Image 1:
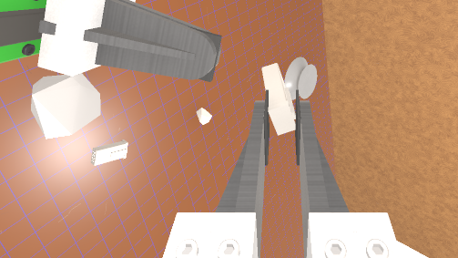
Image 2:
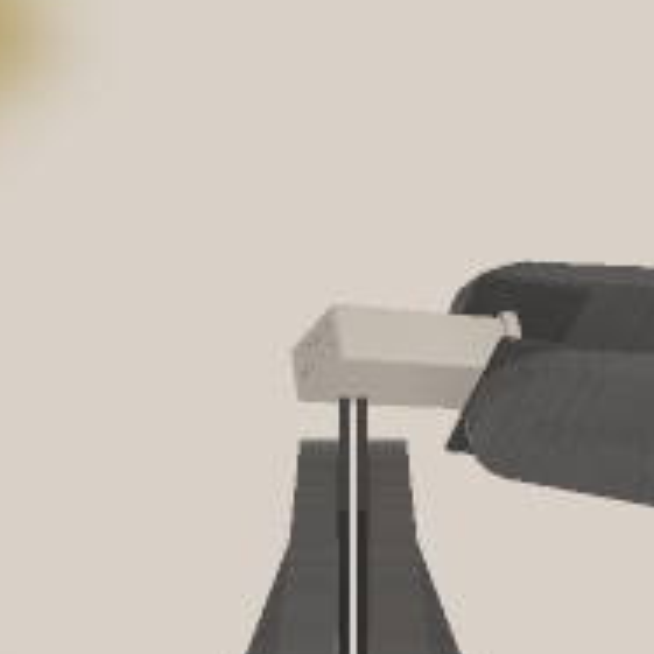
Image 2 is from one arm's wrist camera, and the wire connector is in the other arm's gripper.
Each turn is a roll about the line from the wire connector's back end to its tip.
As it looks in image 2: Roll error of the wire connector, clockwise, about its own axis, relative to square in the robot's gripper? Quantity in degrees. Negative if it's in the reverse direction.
15

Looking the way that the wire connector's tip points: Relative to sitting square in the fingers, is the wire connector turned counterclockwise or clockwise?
Counterclockwise

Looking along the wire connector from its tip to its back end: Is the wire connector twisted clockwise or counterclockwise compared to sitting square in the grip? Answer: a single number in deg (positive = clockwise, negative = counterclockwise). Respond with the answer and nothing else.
15

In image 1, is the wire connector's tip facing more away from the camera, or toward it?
Away

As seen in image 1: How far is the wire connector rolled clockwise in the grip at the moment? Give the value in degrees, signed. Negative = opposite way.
-15
